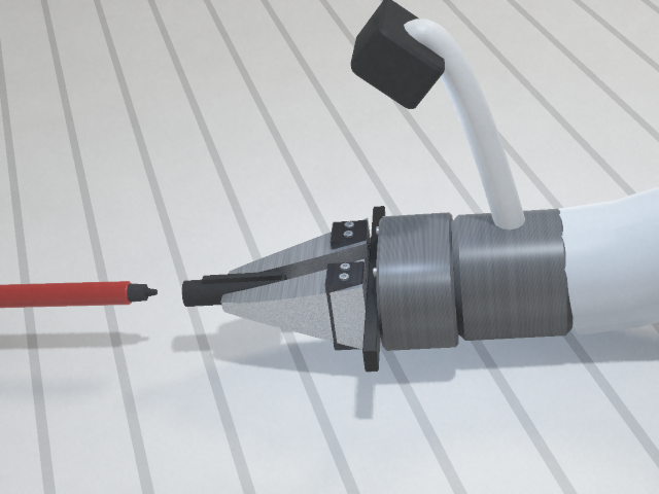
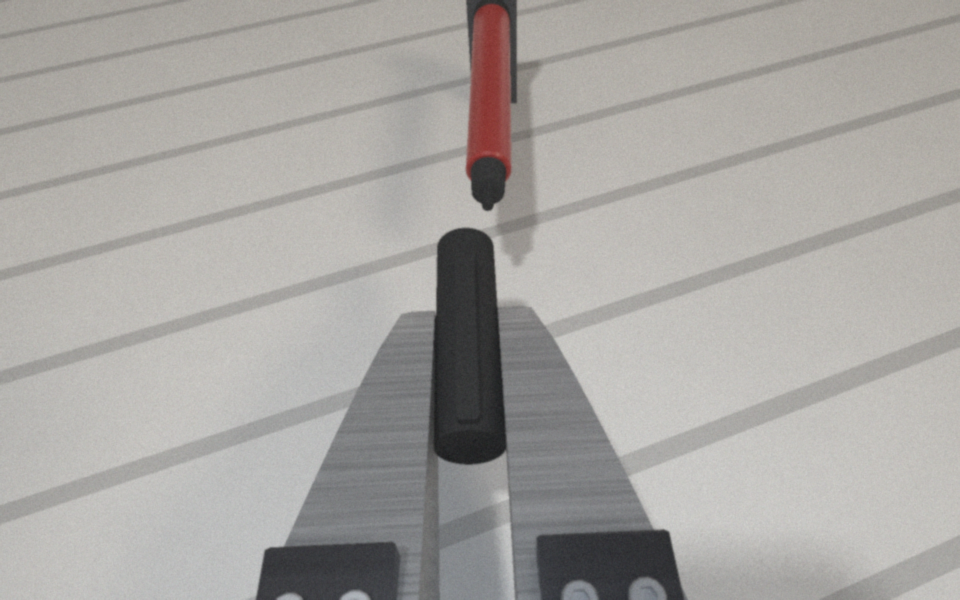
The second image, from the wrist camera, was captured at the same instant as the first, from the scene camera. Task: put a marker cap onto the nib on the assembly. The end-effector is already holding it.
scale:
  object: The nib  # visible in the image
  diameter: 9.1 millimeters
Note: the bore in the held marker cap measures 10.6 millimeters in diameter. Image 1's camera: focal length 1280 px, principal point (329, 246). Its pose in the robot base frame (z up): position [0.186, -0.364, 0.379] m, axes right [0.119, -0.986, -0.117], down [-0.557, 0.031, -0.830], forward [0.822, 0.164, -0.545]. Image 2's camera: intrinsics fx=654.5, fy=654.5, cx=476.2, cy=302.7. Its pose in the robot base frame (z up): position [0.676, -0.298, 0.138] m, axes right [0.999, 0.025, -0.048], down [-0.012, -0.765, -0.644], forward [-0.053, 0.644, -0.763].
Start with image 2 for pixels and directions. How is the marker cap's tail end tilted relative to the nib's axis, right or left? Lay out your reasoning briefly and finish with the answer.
Leading end at (465, 247)
30 mm back along its center line: (468, 358)
If it were straight, that would be at (459, 358)
The difference has a component of 8.2 px right
At about 5.23 px/mm, that's 8.2 / 5.23 = 1.6 mm
Its tail end leans asin(1.6 / 30) = 3° that way, so its leading end points left
Answer: Right

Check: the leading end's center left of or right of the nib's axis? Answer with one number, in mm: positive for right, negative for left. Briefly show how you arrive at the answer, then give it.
Leading end at (465, 247), nib at (487, 206)
Gap along the axis ≈ 15.4 mm
Pushed straight on, it lands at (467, 201)
Its miss has a component of 20.2 px left
Scale that way ≈ 4.22 px/mm
Offset = 20.2 / 4.22 = 4.8 mm
Answer: -4.8

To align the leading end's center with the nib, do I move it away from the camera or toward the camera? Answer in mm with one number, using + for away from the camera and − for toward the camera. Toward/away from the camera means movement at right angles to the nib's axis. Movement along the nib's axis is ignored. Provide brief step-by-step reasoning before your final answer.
Image 2: leading end at (465, 247), nib at (487, 206)
Image 1: leading end at (184, 293), nib at (156, 292)
Let g be the gap along the axis, d the offset away from image 2's camera, and s the offset to the right in image 2
s ≈ -4.8 mm
In image 2 it looks 8.9 mm out along the axis: 0.66 g + 0.75 d + 0.02 s = 8.9
In image 1 it looks 13.3 mm out along the axis: 0.96 g + 0.15 d + 0.25 s = 13.3
Solving: g = 15.3 mm, d = -1.5 mm
Answer: +1.5
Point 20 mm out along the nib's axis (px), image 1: (196, 291)
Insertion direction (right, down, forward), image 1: [-0.99, 0.03, 0.16]
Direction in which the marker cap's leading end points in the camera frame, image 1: [-0.99, 0.06, 0.12]
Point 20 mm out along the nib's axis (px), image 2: (486, 268)
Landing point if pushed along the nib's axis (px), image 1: (153, 294)

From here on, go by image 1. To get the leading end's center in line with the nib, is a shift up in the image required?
Yes

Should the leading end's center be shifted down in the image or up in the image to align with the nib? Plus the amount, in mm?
1.1 mm up
